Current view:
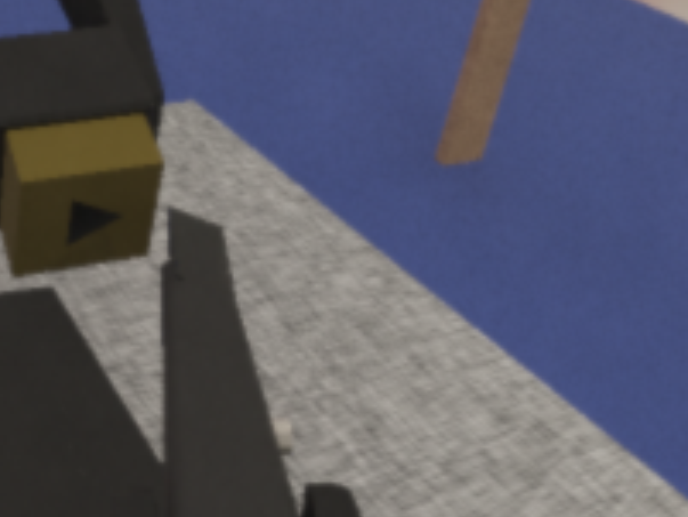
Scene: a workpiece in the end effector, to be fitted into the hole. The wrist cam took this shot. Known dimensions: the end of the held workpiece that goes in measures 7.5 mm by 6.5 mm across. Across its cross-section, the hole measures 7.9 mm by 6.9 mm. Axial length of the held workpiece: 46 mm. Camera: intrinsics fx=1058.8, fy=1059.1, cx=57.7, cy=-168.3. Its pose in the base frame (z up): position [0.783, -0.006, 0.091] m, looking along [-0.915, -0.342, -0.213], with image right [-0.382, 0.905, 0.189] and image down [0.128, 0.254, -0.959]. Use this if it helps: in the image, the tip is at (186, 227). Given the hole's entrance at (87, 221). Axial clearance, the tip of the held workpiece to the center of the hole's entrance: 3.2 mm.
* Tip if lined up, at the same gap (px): (95, 243)

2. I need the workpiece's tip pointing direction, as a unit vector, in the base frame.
[-0.87, -0.43, 0.24]

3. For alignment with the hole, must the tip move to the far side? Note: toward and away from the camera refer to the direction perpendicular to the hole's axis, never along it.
No

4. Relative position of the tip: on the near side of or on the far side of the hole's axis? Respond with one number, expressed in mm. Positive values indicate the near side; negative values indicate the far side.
-3.8

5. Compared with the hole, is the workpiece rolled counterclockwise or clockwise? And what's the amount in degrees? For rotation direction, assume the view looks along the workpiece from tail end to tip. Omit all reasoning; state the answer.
Counterclockwise, 7°
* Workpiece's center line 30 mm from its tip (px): (222, 478)

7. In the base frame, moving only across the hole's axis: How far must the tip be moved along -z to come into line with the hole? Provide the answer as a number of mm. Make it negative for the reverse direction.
+2.3
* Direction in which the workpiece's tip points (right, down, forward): [-0.01, -0.45, 0.89]

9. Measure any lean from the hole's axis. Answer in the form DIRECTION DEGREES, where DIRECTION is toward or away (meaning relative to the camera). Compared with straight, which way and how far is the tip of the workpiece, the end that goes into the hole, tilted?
away 7
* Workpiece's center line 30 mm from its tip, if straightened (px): (297, 478)

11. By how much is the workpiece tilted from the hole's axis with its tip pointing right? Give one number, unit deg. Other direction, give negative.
+13

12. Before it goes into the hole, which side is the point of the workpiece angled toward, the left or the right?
It's angled toward the right.
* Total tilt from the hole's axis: 14°
